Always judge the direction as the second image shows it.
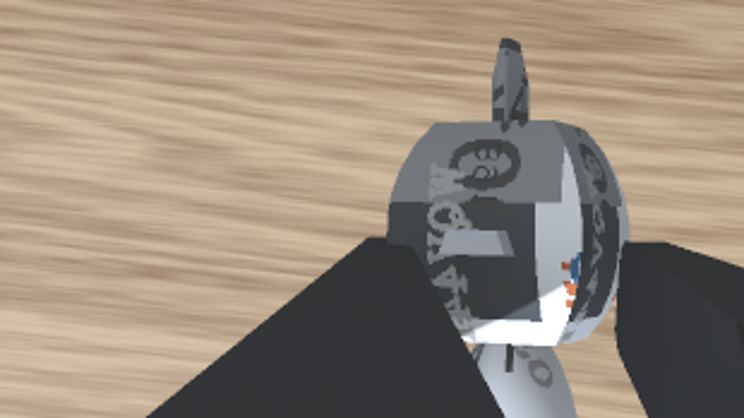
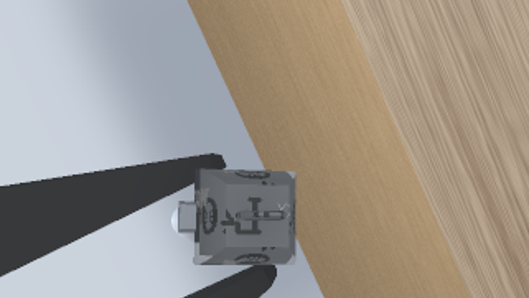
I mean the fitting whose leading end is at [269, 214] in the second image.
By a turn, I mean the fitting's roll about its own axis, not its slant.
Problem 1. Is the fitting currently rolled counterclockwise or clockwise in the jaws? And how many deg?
27° clockwise
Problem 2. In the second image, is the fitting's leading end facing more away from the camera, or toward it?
toward
